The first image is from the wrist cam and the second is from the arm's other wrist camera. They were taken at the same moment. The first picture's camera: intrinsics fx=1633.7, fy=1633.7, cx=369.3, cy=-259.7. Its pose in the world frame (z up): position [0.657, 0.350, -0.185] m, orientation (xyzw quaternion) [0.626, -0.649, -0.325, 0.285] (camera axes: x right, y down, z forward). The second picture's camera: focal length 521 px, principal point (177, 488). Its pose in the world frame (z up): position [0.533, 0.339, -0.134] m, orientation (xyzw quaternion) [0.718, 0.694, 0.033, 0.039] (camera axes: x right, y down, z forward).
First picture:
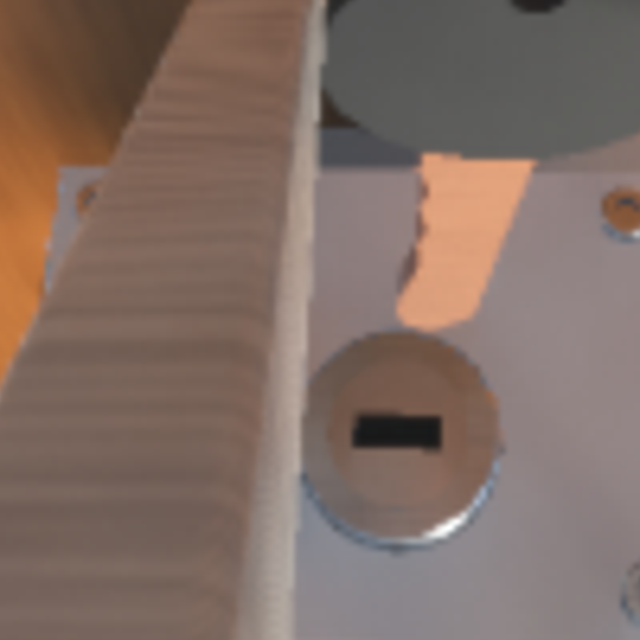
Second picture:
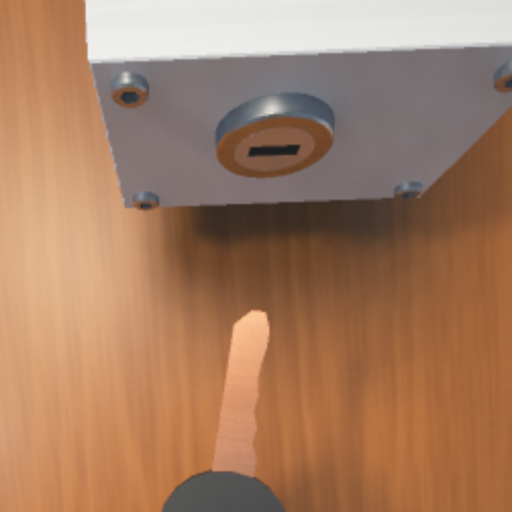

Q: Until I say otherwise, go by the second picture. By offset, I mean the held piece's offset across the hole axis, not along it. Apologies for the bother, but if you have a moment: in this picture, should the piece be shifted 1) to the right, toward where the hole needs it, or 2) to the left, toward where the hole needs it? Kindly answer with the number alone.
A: 1
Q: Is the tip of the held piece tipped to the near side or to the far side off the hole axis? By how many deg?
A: near side, 3 degrees
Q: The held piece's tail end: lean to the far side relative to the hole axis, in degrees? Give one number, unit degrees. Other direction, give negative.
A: 3
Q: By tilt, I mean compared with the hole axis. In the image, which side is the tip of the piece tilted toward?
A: Right
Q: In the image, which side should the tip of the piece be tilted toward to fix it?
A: Left
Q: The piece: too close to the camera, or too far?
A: Too far
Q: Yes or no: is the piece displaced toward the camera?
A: No
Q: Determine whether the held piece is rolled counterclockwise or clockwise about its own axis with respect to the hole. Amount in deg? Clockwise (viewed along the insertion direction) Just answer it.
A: counterclockwise, 2 degrees
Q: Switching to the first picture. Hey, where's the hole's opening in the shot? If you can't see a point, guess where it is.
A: (397, 431)
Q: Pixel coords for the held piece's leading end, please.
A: (420, 313)
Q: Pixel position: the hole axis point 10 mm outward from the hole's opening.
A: (393, 401)
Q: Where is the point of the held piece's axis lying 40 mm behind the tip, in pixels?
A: (500, 76)
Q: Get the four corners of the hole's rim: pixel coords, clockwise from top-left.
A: (354, 413), (442, 415), (442, 450), (352, 448)
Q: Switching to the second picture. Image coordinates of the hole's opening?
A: (273, 150)
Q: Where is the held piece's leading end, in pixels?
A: (258, 312)
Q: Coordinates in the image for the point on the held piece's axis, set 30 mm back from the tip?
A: (233, 465)
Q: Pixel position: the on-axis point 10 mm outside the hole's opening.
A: (274, 207)
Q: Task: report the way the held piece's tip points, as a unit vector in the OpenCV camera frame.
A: [0.14, -0.97, -0.18]
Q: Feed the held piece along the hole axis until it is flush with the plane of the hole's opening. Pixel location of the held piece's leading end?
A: (255, 157)
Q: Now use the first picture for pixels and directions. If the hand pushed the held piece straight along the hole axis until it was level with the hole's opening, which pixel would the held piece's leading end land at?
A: (428, 409)
